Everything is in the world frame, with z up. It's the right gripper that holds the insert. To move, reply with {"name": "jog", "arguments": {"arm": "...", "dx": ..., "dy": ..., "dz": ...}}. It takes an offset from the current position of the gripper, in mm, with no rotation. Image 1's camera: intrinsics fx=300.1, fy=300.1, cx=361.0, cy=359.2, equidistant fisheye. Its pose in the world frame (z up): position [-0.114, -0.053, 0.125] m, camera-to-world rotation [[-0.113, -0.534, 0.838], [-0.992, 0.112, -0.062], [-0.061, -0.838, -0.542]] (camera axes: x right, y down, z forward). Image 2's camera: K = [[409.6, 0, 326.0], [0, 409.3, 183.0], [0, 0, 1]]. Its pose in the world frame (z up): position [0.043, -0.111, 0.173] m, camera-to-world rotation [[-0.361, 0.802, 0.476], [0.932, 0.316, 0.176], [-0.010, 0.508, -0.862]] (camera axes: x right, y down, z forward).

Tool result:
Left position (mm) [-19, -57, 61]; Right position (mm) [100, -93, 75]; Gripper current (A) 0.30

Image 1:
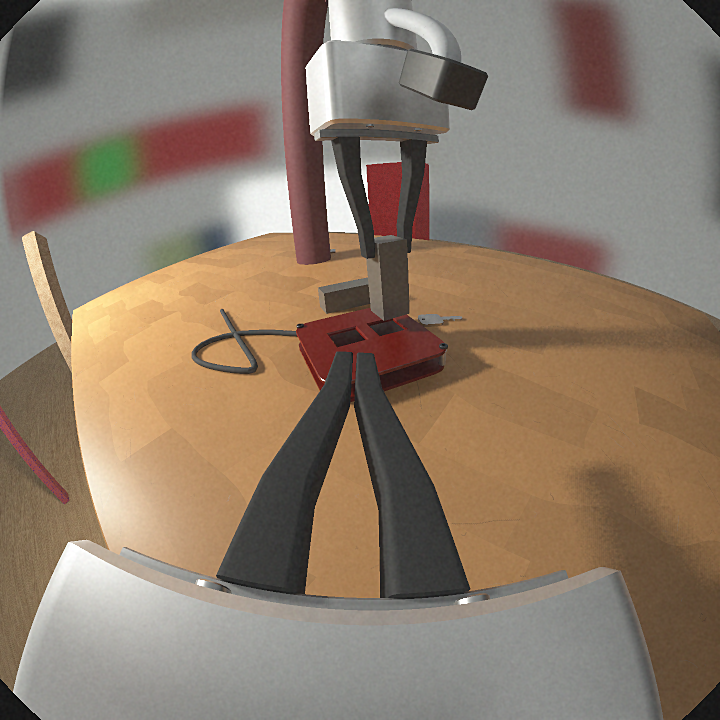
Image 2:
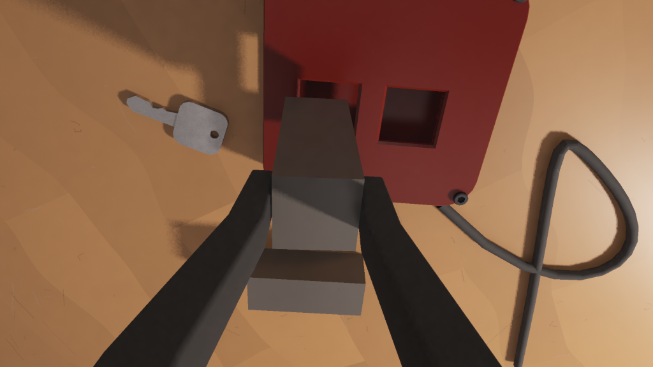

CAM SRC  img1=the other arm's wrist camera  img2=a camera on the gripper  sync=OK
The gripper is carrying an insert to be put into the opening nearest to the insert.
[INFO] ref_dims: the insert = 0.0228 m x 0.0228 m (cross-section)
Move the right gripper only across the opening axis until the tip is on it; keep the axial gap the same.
{"name": "jog", "arguments": {"arm": "right", "dx": -4, "dy": 3, "dz": 0}}

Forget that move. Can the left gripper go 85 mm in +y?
{"name": "jog", "arguments": {"arm": "left", "dx": 0, "dy": 85, "dz": 0}}
